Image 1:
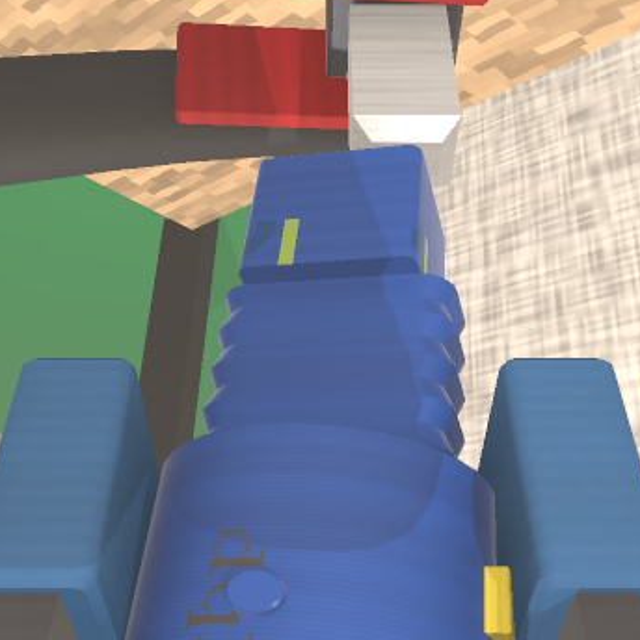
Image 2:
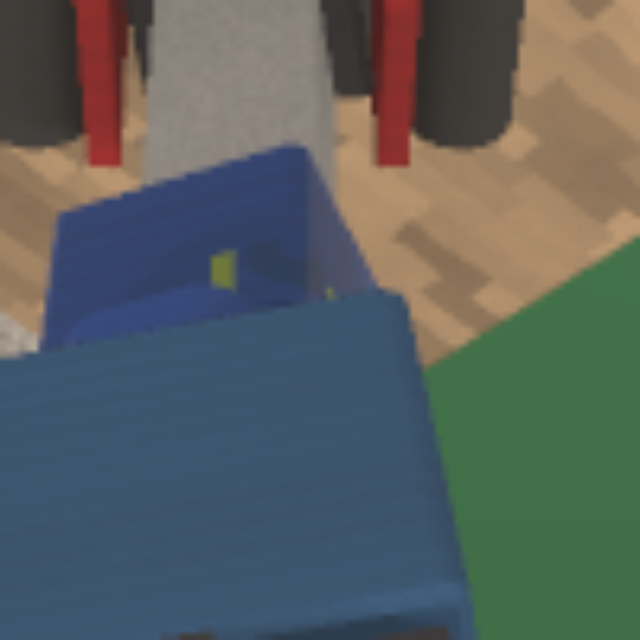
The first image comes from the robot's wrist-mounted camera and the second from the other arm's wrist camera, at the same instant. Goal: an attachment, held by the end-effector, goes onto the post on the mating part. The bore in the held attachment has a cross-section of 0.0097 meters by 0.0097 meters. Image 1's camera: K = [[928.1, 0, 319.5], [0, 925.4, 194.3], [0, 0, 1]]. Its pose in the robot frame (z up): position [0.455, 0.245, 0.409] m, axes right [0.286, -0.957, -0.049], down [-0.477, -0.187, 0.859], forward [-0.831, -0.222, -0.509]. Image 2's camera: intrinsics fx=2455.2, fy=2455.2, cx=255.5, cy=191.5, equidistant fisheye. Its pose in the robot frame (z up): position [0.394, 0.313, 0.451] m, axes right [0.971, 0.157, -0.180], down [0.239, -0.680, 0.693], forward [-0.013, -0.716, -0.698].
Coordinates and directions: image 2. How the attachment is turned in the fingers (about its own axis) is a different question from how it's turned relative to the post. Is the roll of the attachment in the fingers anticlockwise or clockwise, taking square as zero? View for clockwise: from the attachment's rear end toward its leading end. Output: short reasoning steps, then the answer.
Across its leading end, its midline runs from (105, 305) to (353, 233)
Square in the fingers, that would run from (95, 280) to (361, 259)
So it's rolled about 15° anticlockwise
Answer: Anticlockwise
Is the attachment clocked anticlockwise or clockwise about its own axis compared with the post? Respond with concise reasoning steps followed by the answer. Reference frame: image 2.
Across its leading end, its midline runs from (105, 305) to (353, 233)
Matched to the post, that would run from (95, 280) to (361, 259)
So it's rolled about 15° anticlockwise
Answer: Anticlockwise
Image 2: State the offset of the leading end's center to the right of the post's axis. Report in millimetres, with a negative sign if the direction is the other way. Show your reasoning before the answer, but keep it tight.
Leading end at (227, 270), post at (241, 264)
Gap along the axis ≈ 4.1 mm
Pushed straight on, it lands at (229, 208)
Its miss has a component of 13.8 px to the left
Scale that way ≈ 19.8 px/mm
Offset = 13.8 / 19.8 = 0.7 mm
Answer: -0.7
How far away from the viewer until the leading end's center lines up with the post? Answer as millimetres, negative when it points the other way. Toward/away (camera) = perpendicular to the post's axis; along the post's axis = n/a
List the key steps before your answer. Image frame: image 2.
Image 2: leading end at (227, 270), post at (241, 264)
Image 1: leading end at (355, 202), post at (404, 165)
Let g be the gap along the axis, d the offset away from image 2's camera, and s the offset to the right in image 2
s ≈ -0.7 mm
In image 2 it looks 0.3 mm out along the axis: 0.74 g + 0.67 d = 0.3
In image 1 it looks -4.2 mm across the axis (right is positive): 0.96 d + 0.28 s = -4.2
Solving: g = 4.2 mm, d = -4.2 mm
Answer: 4.2
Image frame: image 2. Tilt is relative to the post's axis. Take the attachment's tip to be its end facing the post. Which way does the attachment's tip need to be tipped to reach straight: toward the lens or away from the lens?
Toward the lens, by 6°.
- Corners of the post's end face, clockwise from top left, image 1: (371, 141), (442, 141), (435, 187), (368, 187)
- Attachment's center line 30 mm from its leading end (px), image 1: (317, 573)
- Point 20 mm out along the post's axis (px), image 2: (235, 588)
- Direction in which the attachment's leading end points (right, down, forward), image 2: [0.03, -0.65, 0.76]
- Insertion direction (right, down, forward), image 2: [0.01, -0.72, 0.69]
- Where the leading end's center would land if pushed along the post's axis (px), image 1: (354, 165)
